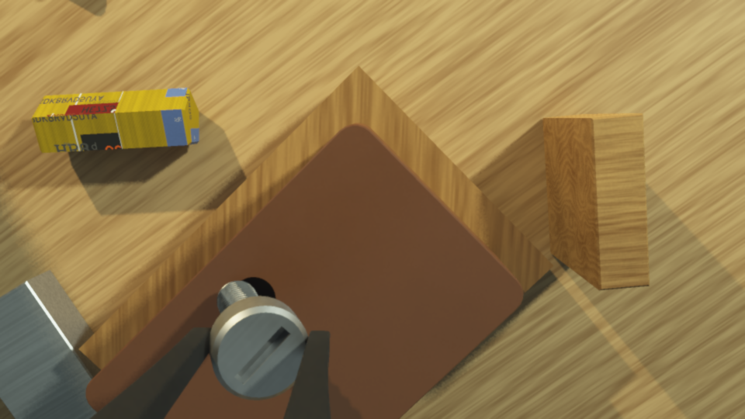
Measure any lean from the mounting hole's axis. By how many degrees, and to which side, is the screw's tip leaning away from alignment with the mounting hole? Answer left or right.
19 degrees, left
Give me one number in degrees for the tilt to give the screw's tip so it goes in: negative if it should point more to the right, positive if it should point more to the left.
-19°
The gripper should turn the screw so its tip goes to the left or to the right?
So the tip goes to the right.
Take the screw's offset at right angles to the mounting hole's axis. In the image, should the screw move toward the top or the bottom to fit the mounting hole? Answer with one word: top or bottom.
bottom
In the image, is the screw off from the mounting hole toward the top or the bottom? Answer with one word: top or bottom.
top
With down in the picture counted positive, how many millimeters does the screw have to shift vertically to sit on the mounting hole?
1 mm
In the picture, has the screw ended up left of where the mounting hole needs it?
Yes
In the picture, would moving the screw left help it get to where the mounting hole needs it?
No
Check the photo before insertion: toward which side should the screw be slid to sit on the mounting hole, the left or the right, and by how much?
The right, 4 mm
